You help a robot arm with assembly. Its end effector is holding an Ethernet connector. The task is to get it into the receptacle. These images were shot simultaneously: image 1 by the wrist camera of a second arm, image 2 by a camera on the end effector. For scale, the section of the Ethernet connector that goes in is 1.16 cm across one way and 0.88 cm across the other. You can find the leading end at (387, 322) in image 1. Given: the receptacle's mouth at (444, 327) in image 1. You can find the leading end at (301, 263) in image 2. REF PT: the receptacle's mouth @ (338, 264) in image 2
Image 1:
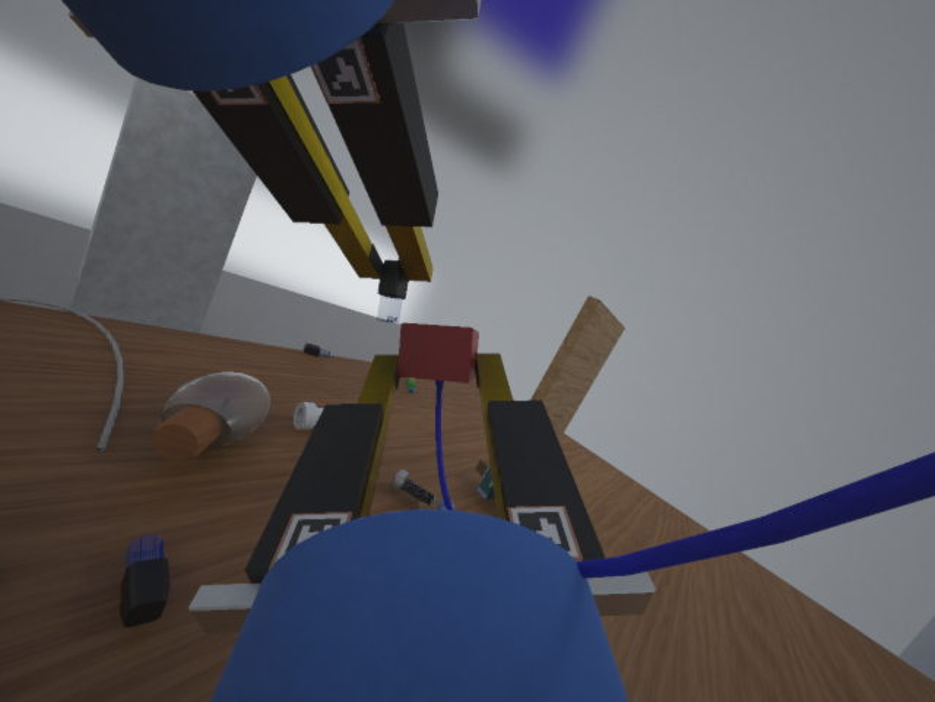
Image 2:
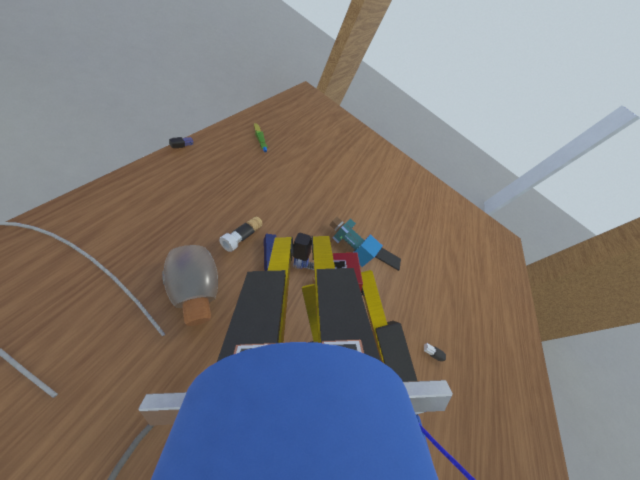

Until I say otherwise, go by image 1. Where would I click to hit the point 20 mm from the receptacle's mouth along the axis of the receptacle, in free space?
(446, 292)

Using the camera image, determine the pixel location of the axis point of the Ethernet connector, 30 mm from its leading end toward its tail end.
(395, 271)

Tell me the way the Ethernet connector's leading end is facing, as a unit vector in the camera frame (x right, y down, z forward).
[-0.16, 0.99, 0.03]

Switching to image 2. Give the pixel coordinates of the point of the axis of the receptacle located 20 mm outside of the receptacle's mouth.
(340, 251)

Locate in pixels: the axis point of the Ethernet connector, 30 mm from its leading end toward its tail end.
(302, 242)

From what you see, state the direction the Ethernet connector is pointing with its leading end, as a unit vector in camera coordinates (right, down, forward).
[-0.08, 0.62, 0.78]

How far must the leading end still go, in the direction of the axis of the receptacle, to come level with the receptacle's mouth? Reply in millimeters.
1.1 mm

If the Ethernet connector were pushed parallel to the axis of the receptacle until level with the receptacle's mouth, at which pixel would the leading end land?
(301, 264)

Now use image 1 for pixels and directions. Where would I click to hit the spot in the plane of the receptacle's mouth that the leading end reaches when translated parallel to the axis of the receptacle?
(387, 323)

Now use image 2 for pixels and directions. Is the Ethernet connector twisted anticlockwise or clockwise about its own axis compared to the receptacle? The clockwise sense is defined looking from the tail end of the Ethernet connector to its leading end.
Clockwise

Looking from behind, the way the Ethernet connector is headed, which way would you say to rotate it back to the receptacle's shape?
Counterclockwise.

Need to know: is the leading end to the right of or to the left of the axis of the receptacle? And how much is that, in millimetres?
Left, 34.3 mm

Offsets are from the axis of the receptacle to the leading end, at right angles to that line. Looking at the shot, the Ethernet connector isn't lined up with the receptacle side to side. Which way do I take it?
Right

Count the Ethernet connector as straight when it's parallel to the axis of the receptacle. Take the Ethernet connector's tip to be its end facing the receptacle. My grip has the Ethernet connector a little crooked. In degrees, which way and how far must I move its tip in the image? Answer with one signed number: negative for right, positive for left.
-5°

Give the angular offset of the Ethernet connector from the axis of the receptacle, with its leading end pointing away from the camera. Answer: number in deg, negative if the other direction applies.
0

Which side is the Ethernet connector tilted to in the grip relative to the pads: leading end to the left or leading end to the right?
Left
